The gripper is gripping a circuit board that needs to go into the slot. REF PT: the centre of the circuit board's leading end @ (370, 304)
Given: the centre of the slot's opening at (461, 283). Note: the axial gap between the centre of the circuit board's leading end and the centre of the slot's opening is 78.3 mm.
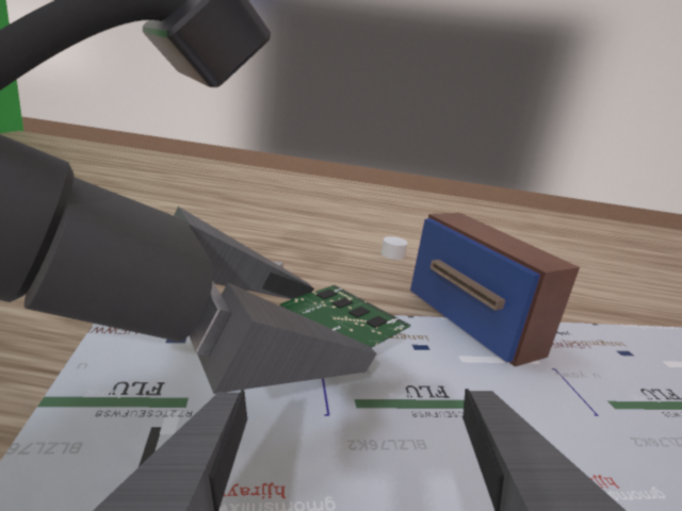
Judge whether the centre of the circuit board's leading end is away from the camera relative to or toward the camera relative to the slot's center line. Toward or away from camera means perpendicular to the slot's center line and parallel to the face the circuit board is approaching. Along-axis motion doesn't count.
Away
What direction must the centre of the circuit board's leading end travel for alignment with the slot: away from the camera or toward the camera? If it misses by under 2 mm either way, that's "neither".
Toward
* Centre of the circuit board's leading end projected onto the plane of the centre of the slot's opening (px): (459, 290)
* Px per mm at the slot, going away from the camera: 1.0
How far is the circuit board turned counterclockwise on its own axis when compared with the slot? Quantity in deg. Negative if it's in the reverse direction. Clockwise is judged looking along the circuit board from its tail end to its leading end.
0
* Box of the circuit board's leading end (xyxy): [335, 285, 409, 326]
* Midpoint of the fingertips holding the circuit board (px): (335, 322)
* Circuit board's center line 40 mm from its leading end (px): (328, 322)
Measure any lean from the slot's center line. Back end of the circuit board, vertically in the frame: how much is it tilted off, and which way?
9°, down
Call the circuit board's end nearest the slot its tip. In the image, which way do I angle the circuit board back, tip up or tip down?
Tip down
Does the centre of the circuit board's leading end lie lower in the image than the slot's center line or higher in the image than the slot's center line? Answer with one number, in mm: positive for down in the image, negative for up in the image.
5
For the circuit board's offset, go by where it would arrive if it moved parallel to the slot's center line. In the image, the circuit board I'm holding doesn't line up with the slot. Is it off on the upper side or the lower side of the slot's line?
lower
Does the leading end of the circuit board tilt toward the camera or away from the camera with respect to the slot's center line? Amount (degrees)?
Away, 17°
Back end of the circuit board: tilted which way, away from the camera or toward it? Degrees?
Toward the camera, 17°
